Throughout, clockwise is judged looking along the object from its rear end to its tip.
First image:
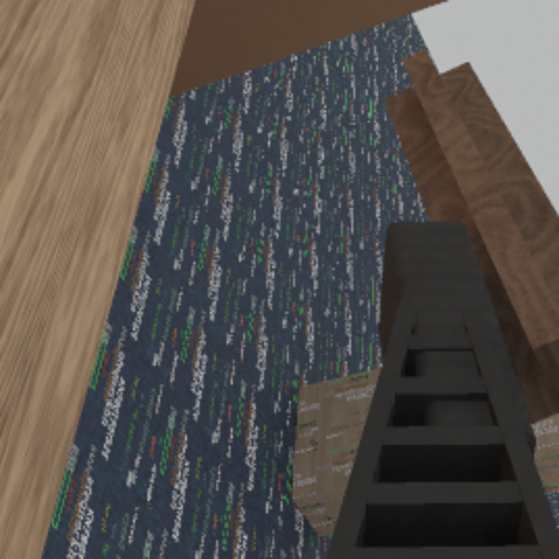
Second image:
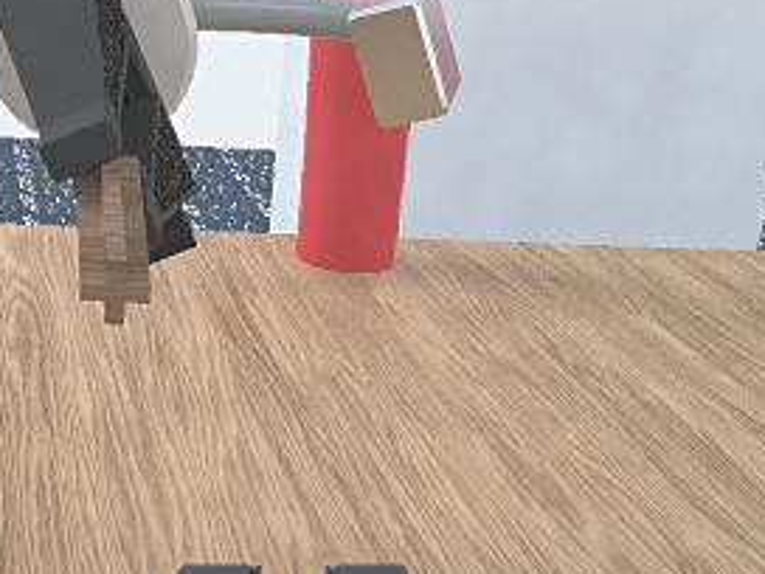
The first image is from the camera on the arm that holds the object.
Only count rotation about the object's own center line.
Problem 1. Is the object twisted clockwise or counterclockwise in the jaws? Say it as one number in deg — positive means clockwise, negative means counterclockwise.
-26.2
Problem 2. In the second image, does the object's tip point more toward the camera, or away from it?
Toward
